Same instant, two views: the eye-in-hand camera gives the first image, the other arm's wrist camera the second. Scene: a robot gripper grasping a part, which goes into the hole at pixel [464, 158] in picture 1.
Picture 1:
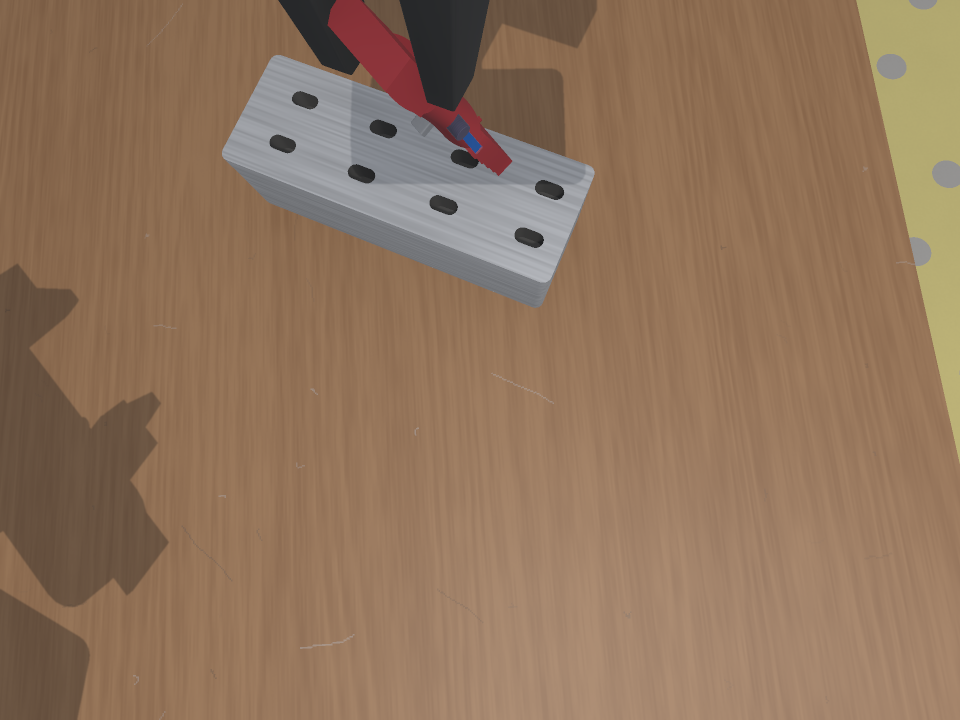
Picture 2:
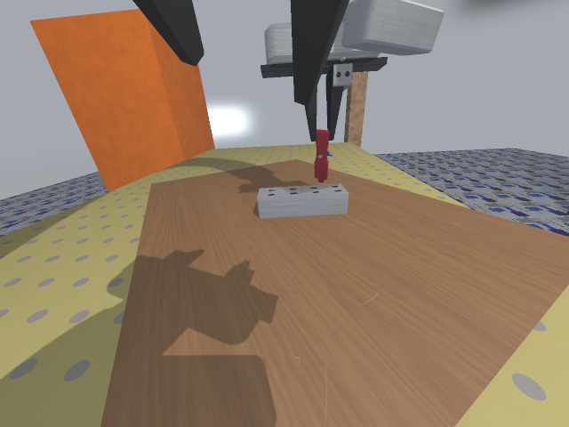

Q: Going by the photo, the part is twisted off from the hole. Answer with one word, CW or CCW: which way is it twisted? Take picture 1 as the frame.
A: CW

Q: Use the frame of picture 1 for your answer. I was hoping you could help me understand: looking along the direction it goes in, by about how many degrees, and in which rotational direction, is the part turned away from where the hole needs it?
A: 28° clockwise

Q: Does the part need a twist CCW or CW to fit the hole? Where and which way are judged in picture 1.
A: It needs a 28° twist CCW.

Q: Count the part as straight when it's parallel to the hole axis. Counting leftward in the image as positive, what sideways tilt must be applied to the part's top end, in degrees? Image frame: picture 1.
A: -15°

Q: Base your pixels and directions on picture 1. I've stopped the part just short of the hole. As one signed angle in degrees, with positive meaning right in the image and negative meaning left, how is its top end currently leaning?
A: -15°

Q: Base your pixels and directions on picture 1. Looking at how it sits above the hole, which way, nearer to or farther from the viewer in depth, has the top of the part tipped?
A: Toward the viewer

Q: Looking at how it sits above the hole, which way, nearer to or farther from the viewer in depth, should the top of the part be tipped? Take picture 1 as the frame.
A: Away from the viewer

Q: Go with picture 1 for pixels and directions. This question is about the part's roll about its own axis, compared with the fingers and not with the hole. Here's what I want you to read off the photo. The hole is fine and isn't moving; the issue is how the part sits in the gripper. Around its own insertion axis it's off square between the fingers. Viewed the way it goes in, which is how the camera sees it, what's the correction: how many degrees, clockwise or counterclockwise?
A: 27 degrees counterclockwise

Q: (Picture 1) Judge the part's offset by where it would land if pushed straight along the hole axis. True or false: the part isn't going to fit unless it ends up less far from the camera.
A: False

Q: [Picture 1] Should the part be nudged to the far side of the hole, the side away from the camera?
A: Yes

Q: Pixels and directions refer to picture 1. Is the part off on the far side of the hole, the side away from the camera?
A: No

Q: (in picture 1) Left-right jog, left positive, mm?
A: 8.3 mm

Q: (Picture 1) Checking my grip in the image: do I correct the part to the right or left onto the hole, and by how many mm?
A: Left, 8.3 mm

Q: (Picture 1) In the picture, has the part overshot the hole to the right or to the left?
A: It has overshot to the right.
